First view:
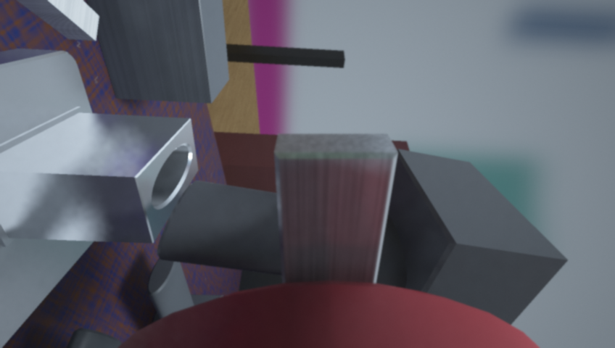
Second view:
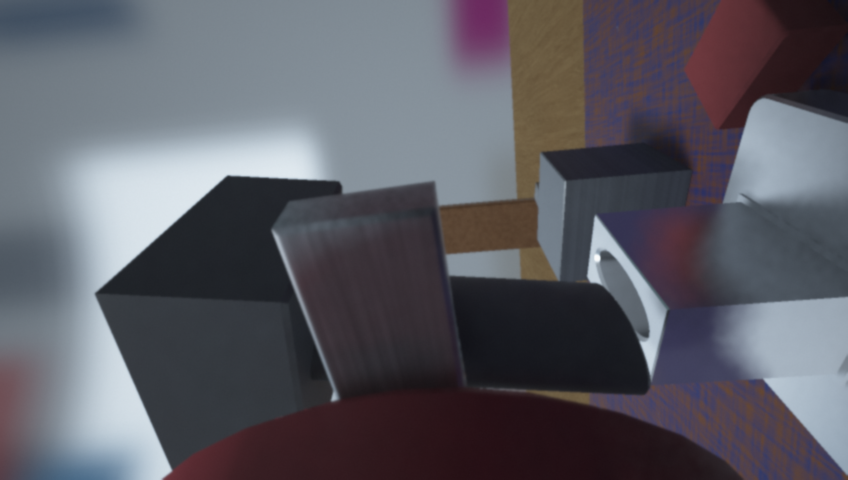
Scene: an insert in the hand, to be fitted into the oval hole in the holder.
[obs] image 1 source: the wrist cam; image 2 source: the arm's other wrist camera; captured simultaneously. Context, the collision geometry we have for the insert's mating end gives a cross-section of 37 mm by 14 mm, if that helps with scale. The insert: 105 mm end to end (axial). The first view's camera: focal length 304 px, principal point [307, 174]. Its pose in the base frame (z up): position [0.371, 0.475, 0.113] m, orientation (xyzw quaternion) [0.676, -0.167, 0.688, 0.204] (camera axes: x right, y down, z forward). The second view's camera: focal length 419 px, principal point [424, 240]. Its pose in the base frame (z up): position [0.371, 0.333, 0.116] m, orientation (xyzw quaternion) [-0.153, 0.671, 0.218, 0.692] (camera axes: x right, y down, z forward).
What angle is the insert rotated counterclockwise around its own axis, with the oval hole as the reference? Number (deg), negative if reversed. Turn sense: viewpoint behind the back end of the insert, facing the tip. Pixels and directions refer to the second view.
0
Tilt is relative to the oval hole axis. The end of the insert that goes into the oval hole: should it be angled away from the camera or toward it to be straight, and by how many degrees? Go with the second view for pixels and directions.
Toward the camera, 5°
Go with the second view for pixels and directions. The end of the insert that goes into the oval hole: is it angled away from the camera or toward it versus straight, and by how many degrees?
Away from the camera, 5°
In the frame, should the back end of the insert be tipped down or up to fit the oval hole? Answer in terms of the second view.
down
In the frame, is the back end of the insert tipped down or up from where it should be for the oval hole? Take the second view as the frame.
up
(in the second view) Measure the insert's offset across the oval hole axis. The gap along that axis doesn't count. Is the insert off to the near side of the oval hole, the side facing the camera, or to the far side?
near
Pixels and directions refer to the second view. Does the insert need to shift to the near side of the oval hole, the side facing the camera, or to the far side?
far
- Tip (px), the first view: [178, 214]
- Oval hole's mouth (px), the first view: [174, 173]
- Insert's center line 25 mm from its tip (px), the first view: [255, 225]
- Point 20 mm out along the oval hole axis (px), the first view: [227, 175]
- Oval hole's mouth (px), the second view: [618, 289]
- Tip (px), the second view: [619, 332]
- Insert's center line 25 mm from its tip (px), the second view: [520, 327]
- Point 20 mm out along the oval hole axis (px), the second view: [550, 294]
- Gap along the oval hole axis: 8.3 mm
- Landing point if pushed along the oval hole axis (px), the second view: [653, 329]
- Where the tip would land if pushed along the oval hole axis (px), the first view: [152, 213]
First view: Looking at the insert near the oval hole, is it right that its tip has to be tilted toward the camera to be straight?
No
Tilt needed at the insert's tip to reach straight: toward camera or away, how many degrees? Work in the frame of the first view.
Away, 5°
